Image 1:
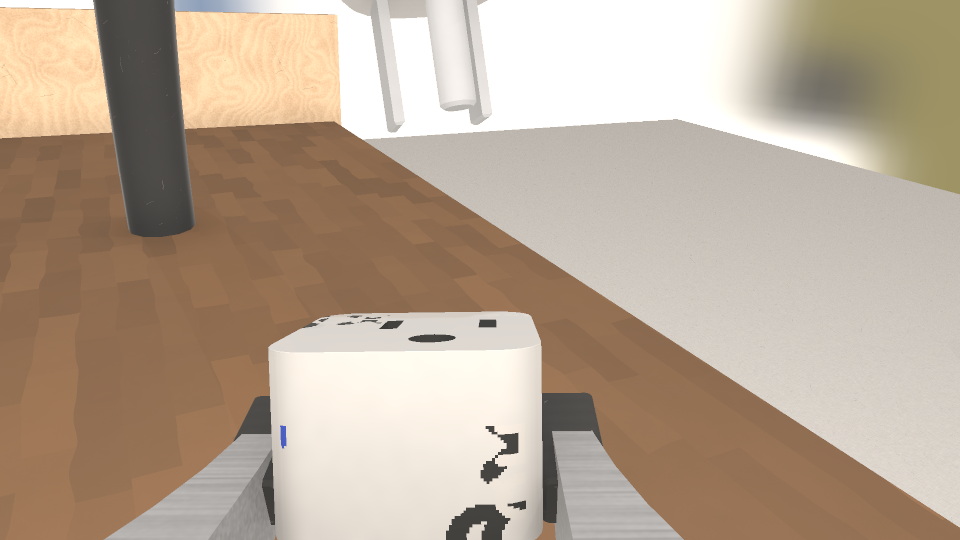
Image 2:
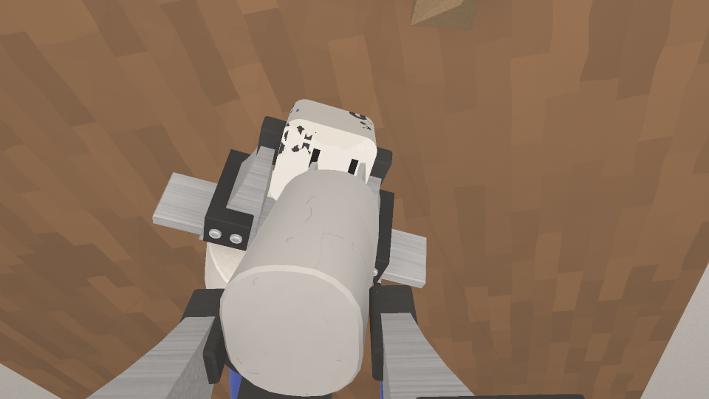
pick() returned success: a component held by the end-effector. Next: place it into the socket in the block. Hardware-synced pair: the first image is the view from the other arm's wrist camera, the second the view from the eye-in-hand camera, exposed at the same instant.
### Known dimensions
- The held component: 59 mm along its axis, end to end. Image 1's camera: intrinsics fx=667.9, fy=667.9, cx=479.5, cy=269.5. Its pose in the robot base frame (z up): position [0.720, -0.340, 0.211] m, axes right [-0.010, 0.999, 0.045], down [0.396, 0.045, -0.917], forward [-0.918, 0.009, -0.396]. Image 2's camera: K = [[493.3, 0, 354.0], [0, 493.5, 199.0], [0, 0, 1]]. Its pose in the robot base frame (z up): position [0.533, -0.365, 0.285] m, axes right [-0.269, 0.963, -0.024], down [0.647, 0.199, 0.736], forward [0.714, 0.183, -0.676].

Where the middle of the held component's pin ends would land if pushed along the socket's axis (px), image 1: (452, 318)
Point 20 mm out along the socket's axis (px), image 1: (432, 168)
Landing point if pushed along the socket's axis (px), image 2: (341, 151)
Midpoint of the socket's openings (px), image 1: (436, 330)
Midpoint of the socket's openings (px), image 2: (329, 177)
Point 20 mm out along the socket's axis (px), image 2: (326, 207)
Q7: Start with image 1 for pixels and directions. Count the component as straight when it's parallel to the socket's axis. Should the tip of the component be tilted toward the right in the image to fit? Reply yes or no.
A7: no
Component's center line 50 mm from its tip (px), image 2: (302, 303)
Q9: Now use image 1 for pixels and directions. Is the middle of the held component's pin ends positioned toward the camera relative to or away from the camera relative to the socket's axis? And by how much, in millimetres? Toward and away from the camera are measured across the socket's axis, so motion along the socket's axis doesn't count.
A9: Away, 10 mm
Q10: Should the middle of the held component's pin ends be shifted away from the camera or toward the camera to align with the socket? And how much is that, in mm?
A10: Toward, 10 mm
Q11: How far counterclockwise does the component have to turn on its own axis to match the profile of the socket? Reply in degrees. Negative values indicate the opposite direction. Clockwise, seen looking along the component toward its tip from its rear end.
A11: -18
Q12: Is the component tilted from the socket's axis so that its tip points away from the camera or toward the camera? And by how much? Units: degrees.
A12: Toward, 1°
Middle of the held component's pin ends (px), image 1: (448, 117)
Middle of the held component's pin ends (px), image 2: (339, 190)
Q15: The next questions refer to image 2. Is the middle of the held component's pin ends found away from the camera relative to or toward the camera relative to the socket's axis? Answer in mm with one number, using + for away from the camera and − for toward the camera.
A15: -10
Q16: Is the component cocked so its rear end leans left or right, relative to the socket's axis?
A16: Left
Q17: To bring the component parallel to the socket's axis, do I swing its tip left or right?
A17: Left
